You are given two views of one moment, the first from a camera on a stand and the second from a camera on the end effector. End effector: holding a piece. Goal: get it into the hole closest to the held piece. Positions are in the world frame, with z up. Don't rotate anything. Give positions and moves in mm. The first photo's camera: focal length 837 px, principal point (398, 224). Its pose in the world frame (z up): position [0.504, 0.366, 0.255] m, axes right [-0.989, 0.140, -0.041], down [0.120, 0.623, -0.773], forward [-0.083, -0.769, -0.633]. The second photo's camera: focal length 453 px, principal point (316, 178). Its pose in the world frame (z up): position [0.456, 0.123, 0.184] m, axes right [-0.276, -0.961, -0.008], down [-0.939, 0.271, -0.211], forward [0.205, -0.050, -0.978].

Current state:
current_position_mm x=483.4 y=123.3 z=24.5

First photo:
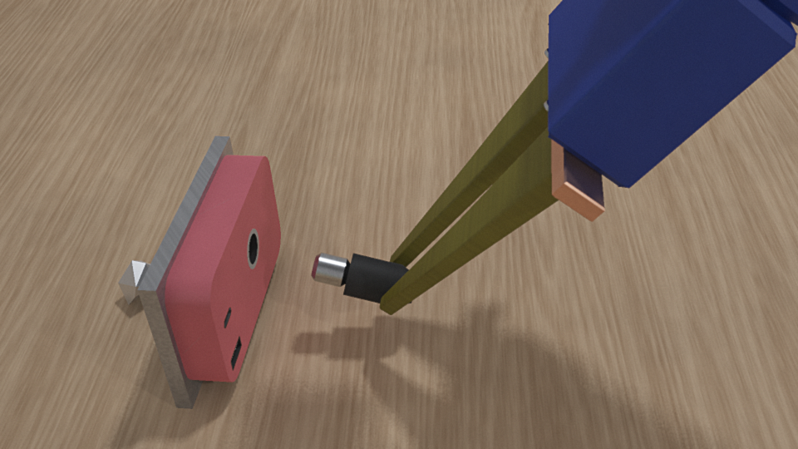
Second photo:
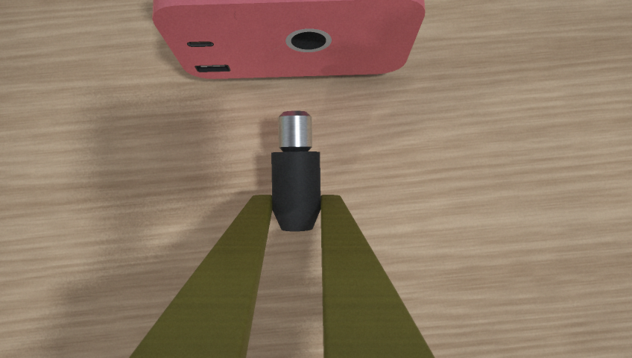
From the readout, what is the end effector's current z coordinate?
24.5 mm
